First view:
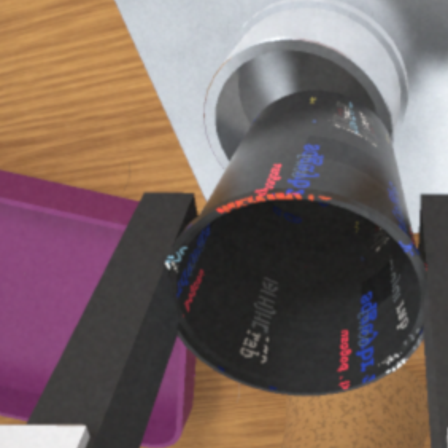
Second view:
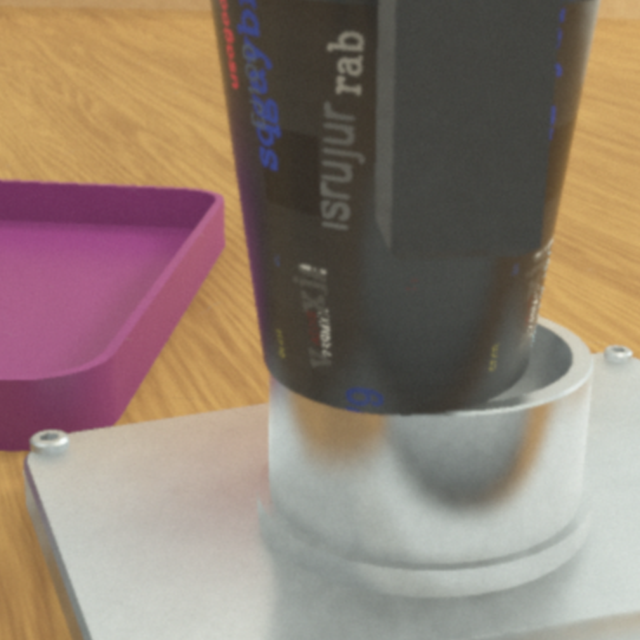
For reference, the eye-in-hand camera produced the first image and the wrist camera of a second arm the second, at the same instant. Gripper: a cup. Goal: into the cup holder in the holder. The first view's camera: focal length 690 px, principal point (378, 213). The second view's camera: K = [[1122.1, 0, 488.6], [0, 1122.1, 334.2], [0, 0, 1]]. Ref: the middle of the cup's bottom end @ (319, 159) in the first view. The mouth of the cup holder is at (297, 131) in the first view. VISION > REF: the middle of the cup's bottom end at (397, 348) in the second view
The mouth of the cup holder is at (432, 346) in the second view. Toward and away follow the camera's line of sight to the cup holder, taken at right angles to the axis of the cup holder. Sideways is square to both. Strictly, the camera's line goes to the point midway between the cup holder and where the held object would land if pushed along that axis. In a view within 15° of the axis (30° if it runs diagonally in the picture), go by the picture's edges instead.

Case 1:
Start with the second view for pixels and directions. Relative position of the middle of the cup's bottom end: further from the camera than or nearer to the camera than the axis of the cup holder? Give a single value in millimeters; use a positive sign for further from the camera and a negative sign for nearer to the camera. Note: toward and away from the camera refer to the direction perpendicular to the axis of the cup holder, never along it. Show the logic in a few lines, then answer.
The second view: leading end at (397, 348), cup holder at (432, 346)
The first view: leading end at (319, 159), cup holder at (297, 131)
Let g be the gap along the axis, d the offset away from the second view's camera, and s the offset to the right in the second view
s ≈ -5.7 mm
In the second view it looks -0.5 mm out along the axis: 0.94 g + 0.35 d + 0.01 s = -0.5
In the first view it looks 8.6 mm across the axis (right is positive): -0.97 d - 0.23 s = 8.6
Solving: g = 2.3 mm, d = -7.5 mm
Final answer: -7.5
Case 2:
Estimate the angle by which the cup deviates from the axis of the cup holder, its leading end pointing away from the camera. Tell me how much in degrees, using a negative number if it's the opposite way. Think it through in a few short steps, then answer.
Leading end at (397, 348)
10 mm back along its center line: (398, 291)
If it were straight, that would be at (399, 288)
The difference has a component of 2.1 px nearer to the camera
At about 1.98 px/mm, that's 2.1 / 1.98 = 1.1 mm
Its rear end leans asin(1.1 / 10) = 6° that way, so its leading end points further from the camera
Final answer: 6
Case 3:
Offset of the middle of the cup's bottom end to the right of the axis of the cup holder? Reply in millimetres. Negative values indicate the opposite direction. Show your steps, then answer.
Leading end at (397, 348), cup holder at (432, 346)
Gap along the axis ≈ 2.3 mm
Pushed straight in, it lands at (396, 362)
Its miss has a component of 35.1 px to the left
Scale that way ≈ 6.14 px/mm
Offset = 35.1 / 6.14 = 5.7 mm
Final answer: -5.7
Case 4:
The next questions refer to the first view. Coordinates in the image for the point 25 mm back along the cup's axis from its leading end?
(312, 210)
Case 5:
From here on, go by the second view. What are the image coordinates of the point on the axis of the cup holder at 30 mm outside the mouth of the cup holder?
(440, 168)
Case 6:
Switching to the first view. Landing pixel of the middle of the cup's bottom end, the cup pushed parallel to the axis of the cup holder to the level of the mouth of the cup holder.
(320, 155)
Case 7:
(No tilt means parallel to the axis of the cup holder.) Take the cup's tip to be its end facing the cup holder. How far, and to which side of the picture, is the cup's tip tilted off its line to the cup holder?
6° to the left
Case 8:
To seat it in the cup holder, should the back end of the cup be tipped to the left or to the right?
left
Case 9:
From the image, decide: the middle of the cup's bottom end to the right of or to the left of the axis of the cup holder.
right
